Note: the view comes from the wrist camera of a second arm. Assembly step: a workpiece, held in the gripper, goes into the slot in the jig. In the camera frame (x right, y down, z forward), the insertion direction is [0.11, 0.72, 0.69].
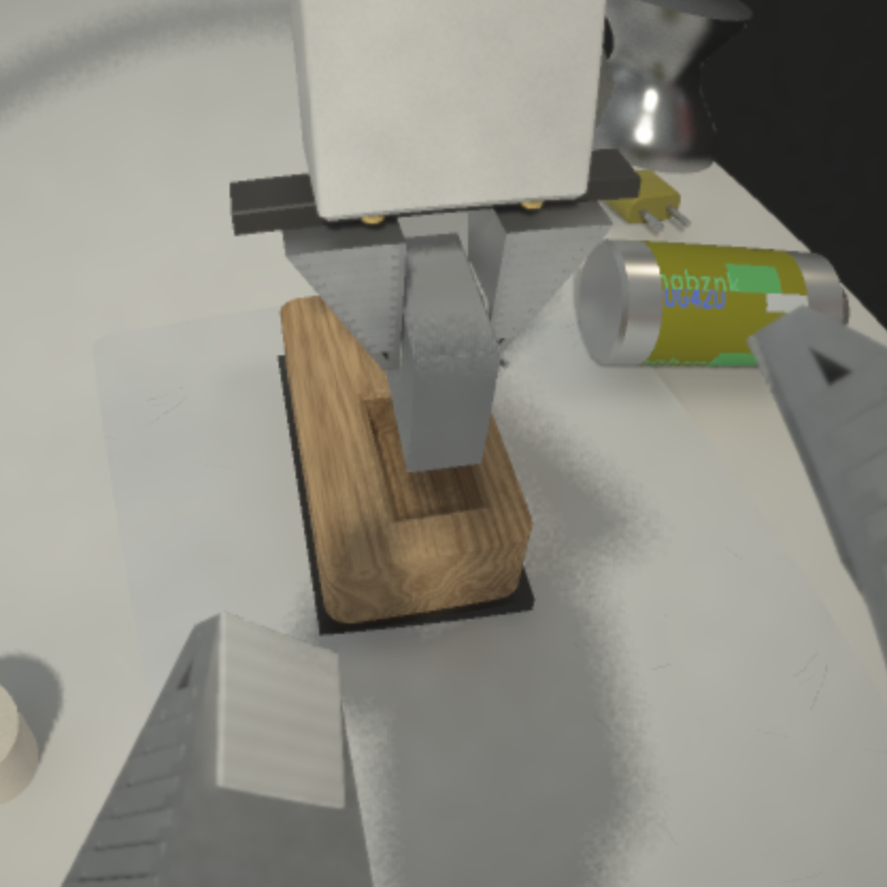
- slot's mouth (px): (421, 446)
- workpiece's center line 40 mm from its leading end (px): (438, 301)
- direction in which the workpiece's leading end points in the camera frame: [0.10, 0.65, 0.76]
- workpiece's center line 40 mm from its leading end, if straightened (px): (433, 290)
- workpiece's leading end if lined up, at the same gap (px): (424, 392)
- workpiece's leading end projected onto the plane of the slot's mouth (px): (425, 460)
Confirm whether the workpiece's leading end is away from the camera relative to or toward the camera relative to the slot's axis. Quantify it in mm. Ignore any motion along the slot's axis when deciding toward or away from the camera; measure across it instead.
toward, 5 mm
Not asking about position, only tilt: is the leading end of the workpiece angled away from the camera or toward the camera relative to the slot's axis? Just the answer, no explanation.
away
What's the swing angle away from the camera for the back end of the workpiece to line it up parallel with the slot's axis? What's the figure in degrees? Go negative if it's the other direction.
6
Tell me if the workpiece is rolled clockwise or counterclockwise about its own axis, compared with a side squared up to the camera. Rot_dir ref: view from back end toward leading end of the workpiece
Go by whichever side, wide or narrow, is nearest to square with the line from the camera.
counterclockwise
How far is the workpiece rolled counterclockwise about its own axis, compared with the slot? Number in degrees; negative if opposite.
-2
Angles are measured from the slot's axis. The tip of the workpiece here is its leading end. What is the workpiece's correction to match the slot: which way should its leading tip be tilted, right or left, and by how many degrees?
Right, 2 degrees
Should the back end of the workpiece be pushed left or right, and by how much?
Left, 2°
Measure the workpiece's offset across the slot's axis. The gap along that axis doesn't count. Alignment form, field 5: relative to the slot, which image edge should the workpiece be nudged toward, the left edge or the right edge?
Left edge
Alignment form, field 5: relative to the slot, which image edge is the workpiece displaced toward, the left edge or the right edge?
Right edge
